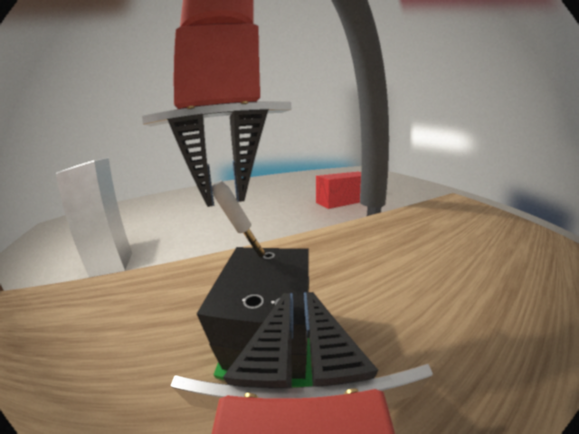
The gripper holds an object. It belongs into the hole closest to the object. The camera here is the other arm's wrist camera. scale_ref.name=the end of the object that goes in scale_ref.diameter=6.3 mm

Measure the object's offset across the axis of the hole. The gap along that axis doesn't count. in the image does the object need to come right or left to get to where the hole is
right
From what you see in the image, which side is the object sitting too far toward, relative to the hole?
The left
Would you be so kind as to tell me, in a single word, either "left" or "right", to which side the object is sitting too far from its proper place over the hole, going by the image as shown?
left
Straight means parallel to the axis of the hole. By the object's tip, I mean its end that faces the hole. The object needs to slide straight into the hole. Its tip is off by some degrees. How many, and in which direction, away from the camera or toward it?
6 degrees, away from the camera.
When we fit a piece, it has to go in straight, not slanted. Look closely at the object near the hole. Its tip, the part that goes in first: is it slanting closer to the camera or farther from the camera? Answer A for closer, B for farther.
B
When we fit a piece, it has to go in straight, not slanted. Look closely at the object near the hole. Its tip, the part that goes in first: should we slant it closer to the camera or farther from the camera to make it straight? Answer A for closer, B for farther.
A
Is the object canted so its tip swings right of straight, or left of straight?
Right
